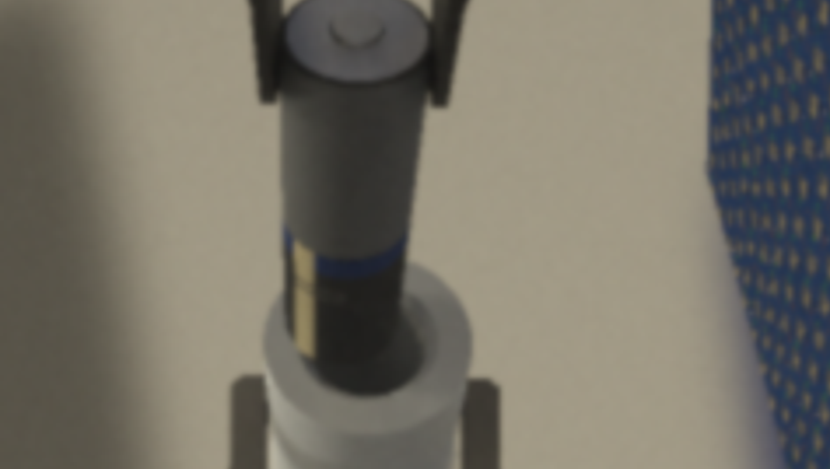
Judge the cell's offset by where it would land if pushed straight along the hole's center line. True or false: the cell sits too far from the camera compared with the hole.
True
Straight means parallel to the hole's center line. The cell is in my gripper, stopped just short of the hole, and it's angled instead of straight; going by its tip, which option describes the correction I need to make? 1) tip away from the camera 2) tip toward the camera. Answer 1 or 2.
1
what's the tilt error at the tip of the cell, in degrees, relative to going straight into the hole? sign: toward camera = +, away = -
+2°
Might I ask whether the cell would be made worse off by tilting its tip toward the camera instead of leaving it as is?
Yes
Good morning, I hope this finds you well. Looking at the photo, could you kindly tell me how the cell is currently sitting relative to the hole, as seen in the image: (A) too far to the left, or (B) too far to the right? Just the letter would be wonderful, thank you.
A
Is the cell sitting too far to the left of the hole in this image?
Yes
